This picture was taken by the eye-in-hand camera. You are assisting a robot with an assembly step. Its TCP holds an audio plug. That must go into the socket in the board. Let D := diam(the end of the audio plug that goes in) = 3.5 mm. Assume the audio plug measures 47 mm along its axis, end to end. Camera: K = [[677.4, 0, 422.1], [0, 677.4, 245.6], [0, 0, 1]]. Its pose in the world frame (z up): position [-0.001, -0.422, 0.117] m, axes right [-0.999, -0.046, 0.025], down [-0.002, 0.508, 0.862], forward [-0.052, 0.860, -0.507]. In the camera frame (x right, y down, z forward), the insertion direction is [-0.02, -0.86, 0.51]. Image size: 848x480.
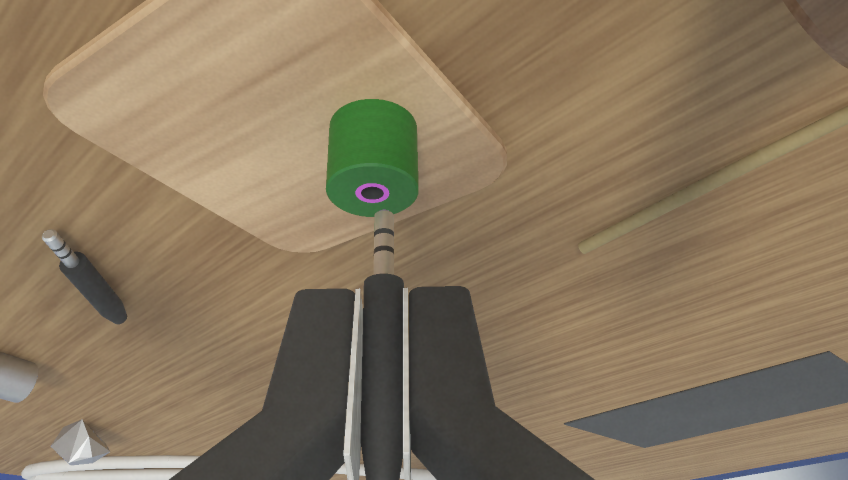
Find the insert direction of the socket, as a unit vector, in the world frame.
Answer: [0.00, 0.00, -1.00]
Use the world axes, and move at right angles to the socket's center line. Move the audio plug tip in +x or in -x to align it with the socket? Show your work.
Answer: Move right ≈ -2.2 mm, along [-1.00, 0.02, 0.00]
Move away from the camera ≈ -0.4 mm, along [0.02, 1.00, 0.00]
x: -2.2 × -1.0 + -0.4 × 0.02 = 2.2 mm
Final answer: +x
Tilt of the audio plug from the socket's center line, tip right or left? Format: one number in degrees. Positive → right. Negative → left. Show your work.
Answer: Tip at x=384, y=213
30 mm back along its center line: x=383, y=373
If it were straight, that would be at x=383, y=373
The difference has a component of 0.0 px left
At about 6.4 px/mm, that's 0.0 / 6.4 = 0.0 mm
Its rear end leans asin(0.0 / 30) = 0° that way
Final answer: 0
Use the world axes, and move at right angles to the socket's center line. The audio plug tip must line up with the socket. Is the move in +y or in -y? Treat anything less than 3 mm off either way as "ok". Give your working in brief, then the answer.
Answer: Move right ≈ -2.2 mm, along [-1.00, 0.02, 0.00]
Move away from the camera ≈ -0.4 mm, along [0.02, 1.00, 0.00]
y: -2.2 × 0.02 + -0.4 × 1.0 = -0.4 mm
Final answer: ok
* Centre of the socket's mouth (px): x=372, y=193
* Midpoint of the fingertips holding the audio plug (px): x=383, y=317
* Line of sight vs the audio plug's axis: 57°
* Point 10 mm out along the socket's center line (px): x=371, y=240
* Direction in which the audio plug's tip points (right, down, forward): [-0.02, -0.86, 0.51]
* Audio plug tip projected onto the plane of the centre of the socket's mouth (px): x=384, y=194
